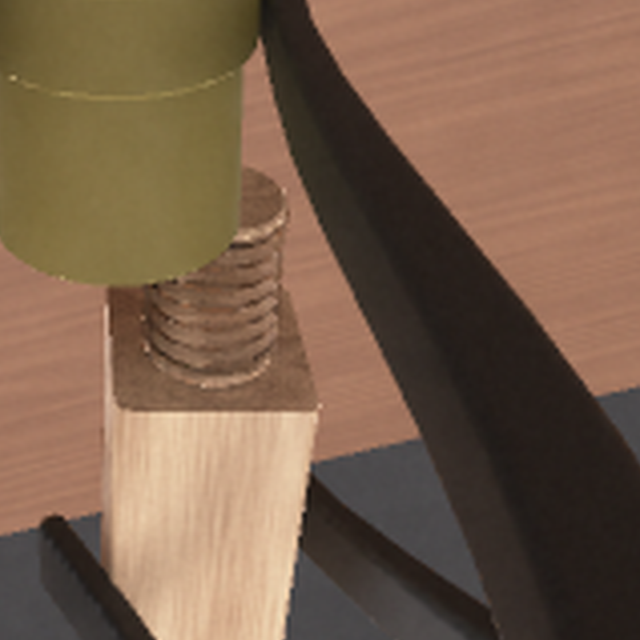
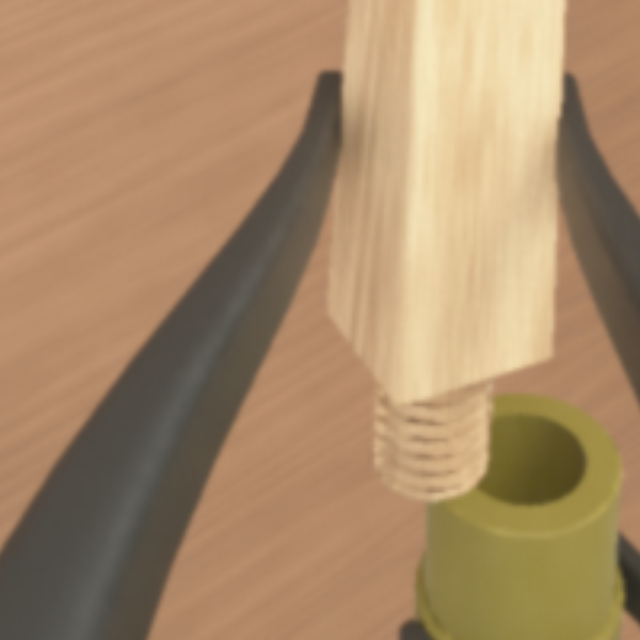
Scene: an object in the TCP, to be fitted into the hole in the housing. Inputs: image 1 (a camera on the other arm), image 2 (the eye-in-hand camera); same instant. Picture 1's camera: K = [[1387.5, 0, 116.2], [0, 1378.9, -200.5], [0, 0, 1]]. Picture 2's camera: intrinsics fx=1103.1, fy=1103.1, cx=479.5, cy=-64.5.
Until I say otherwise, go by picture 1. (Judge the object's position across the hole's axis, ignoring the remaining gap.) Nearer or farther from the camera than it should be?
farther
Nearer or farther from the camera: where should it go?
nearer
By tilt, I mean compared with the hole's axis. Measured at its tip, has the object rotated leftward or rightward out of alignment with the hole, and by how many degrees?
Rightward, 3°
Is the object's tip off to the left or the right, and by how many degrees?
The right, 3°
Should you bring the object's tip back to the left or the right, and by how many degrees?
The left, 3°
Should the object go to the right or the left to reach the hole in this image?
The left
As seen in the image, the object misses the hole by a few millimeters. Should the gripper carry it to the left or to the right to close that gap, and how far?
To the left, 11.4 mm
